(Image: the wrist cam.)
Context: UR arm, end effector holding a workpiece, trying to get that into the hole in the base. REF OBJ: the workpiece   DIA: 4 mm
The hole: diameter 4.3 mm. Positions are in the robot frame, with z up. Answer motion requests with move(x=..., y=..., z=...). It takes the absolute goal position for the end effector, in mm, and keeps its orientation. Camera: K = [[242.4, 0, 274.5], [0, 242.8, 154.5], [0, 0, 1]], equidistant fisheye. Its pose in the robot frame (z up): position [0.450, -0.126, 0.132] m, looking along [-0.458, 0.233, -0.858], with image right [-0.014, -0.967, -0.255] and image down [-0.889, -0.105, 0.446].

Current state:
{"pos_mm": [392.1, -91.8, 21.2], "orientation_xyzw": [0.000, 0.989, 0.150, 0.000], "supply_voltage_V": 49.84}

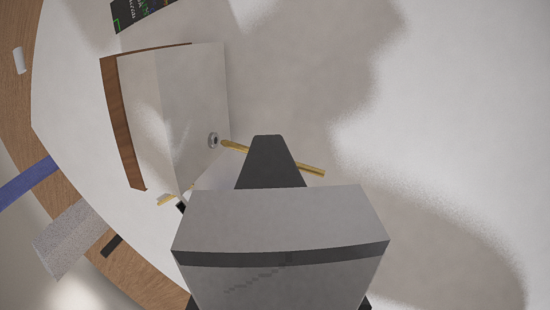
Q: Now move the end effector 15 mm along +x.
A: move(x=407.1, y=-91.8, z=21.2)

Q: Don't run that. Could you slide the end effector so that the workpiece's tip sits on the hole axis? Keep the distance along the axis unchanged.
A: move(x=392.4, y=-91.8, z=20.9)
